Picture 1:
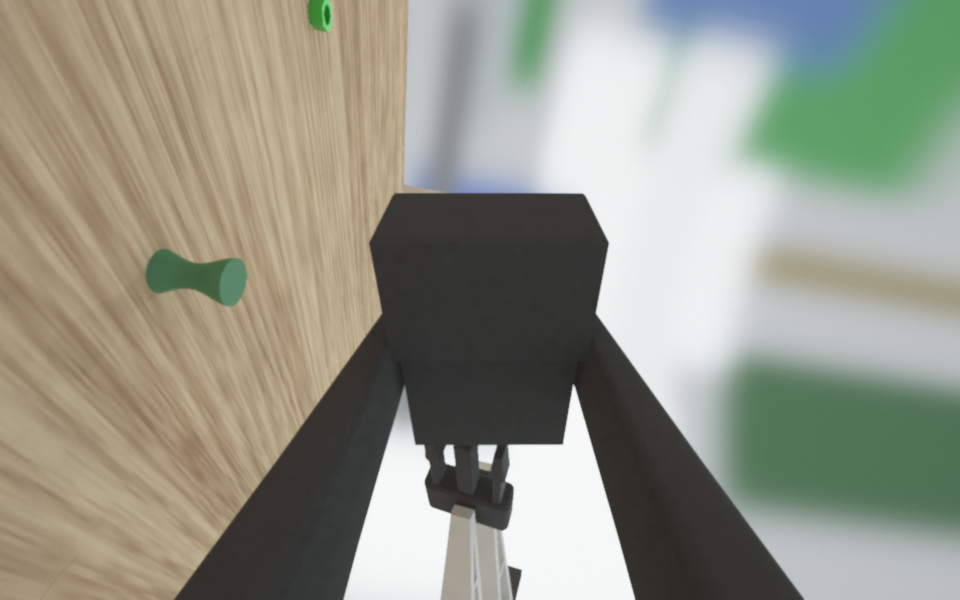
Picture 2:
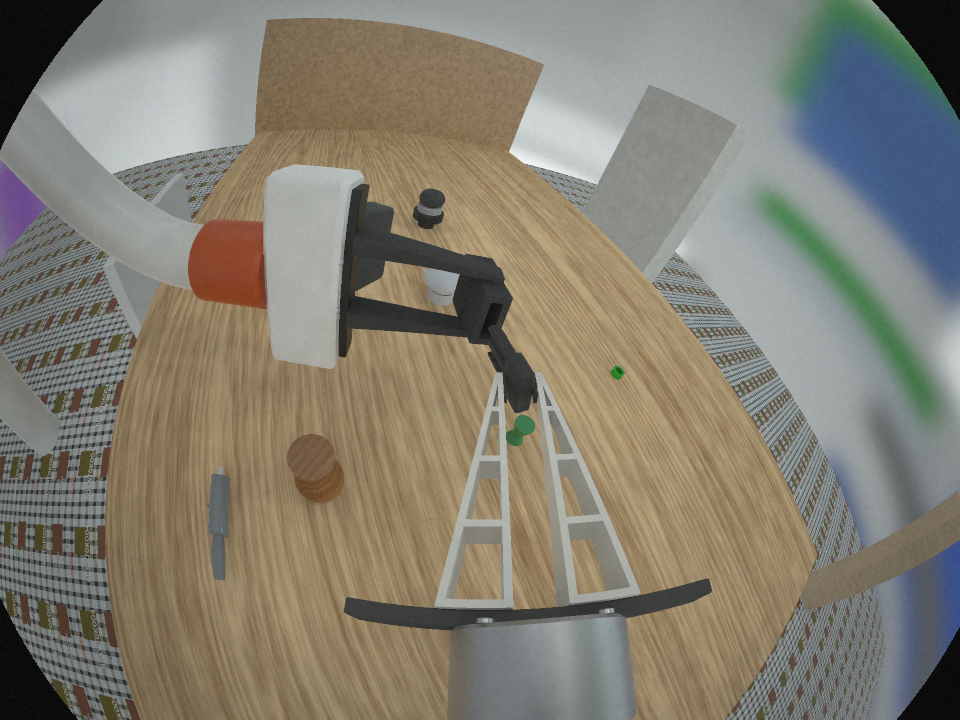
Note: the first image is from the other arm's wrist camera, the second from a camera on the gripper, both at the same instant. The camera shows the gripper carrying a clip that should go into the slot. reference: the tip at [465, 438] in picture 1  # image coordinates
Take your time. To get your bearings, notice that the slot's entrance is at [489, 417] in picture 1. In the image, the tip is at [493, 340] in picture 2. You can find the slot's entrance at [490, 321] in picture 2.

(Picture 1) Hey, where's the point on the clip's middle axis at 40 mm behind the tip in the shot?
[469, 498]
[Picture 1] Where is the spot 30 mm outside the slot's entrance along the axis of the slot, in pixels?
[489, 481]
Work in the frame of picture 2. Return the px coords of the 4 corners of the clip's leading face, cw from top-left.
[488, 326], [498, 324], [497, 352], [487, 355]
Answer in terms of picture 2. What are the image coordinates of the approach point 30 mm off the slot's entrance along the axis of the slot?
[504, 352]
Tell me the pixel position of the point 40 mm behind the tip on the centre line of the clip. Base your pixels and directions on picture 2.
[519, 386]
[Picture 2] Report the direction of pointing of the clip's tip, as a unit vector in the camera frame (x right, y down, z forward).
[-0.34, -0.68, 0.65]
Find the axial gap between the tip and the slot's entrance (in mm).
10 mm
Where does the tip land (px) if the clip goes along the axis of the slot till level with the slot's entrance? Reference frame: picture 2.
[489, 330]
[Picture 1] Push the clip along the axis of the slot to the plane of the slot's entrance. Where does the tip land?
[464, 414]
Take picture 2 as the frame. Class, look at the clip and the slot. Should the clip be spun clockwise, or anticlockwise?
clockwise
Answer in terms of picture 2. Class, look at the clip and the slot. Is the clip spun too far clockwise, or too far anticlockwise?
anticlockwise
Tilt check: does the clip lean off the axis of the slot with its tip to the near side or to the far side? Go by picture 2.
Near side
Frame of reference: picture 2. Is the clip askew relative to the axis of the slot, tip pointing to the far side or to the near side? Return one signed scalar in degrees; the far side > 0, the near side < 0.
-3.8
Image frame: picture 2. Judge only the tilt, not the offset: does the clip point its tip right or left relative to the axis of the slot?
Left
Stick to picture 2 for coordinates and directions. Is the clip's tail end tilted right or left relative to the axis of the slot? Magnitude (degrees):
Right, 5.1°
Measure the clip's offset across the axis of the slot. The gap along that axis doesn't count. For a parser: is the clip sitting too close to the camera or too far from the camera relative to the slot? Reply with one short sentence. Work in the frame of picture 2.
It is too far from the camera.
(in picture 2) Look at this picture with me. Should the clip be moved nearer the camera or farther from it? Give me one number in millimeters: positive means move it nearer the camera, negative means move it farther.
+6 mm
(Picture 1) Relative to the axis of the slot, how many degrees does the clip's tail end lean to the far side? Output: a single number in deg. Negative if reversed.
6.4
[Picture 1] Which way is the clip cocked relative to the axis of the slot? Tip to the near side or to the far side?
Near side
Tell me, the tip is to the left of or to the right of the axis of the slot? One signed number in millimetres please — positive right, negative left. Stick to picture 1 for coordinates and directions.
-7
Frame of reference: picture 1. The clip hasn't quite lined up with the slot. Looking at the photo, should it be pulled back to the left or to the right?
It should be pulled back to the right.
